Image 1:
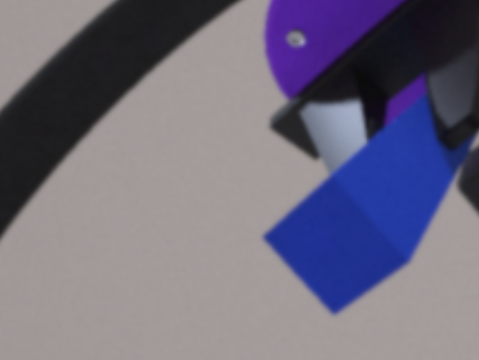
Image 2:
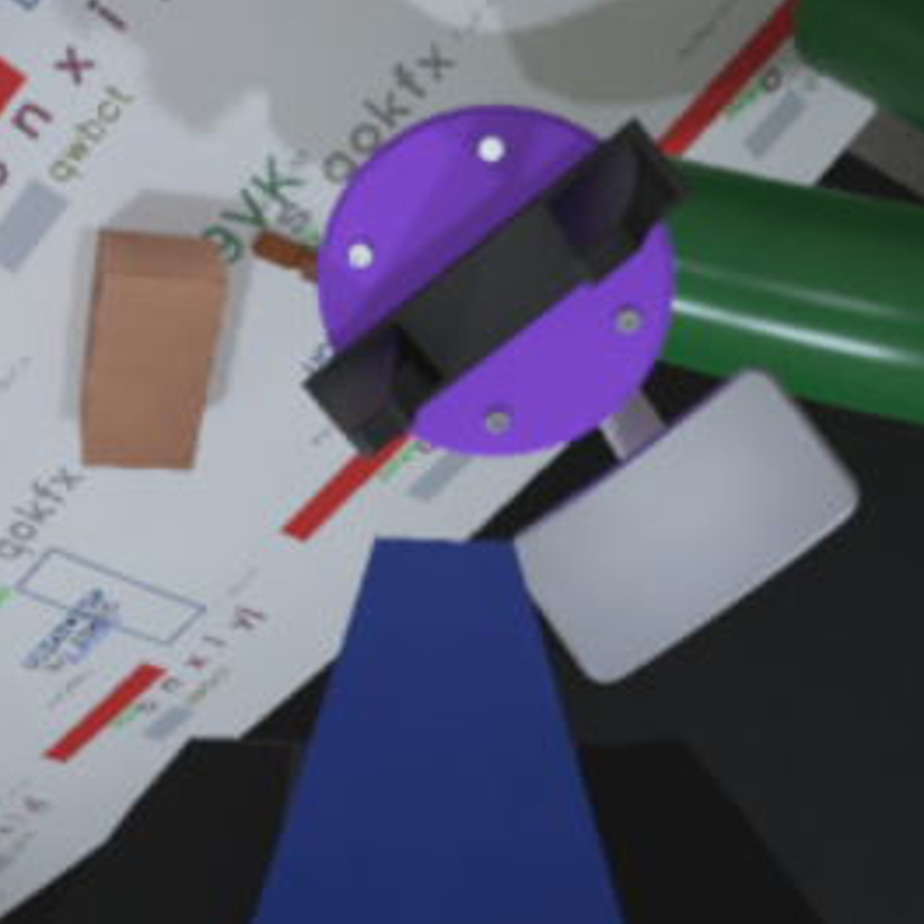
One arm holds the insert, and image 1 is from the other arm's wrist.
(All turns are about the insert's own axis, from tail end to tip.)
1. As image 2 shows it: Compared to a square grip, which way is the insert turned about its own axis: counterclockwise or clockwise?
clockwise
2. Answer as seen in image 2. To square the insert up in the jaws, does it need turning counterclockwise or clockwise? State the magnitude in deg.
2° counterclockwise
